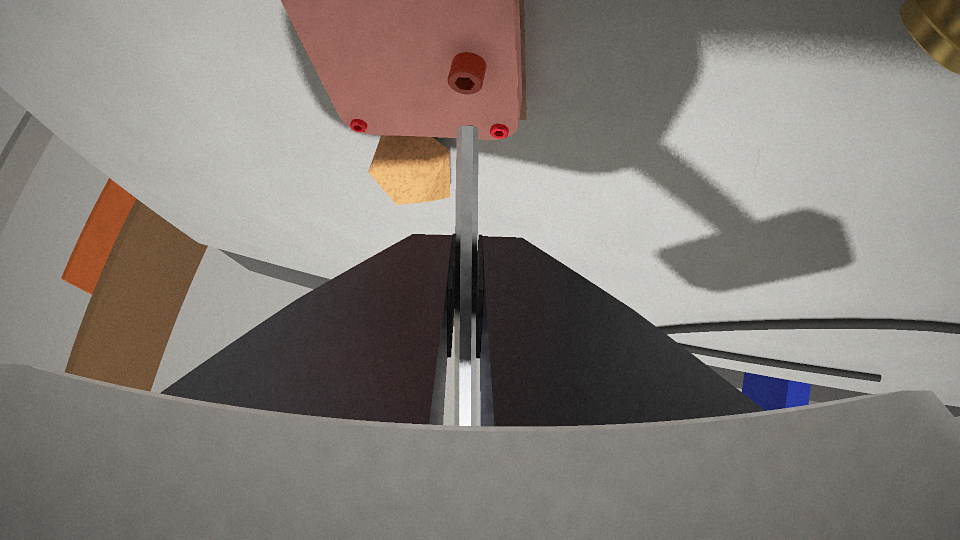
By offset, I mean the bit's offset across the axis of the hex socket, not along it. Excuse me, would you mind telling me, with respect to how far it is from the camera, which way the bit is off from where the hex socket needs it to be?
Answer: Too near the camera

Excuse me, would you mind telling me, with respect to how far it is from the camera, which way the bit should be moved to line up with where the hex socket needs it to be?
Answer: Farther from the camera

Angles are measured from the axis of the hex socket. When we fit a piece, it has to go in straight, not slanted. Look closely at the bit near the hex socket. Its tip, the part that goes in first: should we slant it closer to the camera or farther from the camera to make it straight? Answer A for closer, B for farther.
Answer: B

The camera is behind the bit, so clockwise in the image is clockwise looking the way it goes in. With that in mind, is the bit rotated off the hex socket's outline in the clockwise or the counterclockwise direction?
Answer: It's rotated off in the clockwise direction.

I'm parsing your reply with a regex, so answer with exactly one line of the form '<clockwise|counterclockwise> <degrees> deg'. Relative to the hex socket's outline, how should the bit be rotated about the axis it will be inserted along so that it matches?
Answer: counterclockwise 7 deg

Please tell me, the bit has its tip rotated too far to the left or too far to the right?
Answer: Too far to the left.

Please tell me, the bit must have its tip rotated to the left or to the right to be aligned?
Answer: To the right.

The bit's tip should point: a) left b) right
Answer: b

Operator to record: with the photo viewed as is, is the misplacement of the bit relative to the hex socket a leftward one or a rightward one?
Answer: Rightward
